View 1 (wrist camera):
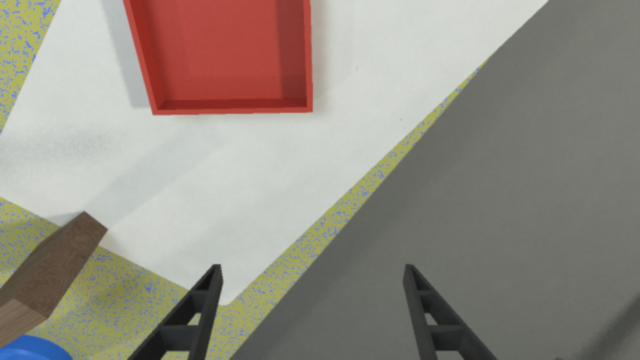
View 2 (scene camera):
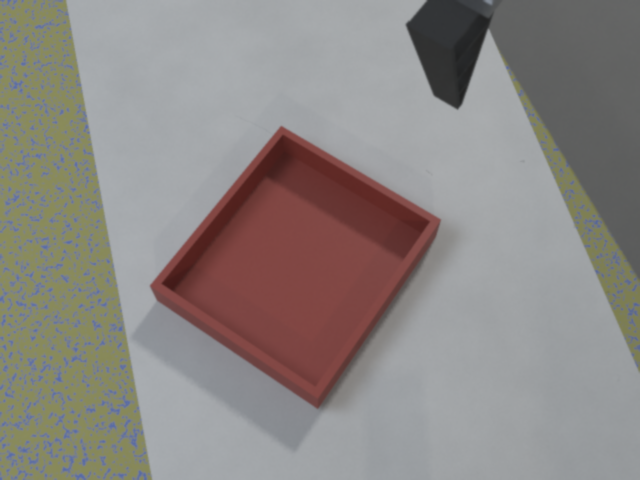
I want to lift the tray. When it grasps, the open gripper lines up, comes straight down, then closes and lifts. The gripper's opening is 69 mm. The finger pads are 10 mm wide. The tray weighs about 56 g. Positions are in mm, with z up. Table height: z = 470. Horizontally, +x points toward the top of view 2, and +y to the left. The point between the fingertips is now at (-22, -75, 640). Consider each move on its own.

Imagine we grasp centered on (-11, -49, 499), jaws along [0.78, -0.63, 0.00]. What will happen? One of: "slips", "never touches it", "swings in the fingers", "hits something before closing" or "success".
never touches it

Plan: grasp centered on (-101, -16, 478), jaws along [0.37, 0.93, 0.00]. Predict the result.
A finger hits the tray on the way in.

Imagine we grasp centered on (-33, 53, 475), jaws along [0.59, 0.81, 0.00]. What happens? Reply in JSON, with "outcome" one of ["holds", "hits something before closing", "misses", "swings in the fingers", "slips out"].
{"outcome": "holds"}

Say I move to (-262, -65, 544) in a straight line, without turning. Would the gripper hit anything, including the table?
Yes

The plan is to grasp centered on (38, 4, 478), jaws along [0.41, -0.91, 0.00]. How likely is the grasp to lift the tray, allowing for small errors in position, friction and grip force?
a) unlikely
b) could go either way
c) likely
a

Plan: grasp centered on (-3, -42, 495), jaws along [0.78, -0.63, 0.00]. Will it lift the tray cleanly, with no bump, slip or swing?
No.

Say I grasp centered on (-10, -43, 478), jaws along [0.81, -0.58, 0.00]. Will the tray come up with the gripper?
Yes.

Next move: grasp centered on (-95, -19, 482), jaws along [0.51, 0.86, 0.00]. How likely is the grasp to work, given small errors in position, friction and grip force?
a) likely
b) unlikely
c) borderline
a

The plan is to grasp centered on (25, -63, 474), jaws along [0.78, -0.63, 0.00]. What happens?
A finger hits the tray on the way in.

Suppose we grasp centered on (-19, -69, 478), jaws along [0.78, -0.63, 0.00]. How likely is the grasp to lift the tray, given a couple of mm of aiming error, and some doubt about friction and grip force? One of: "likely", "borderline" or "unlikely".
borderline
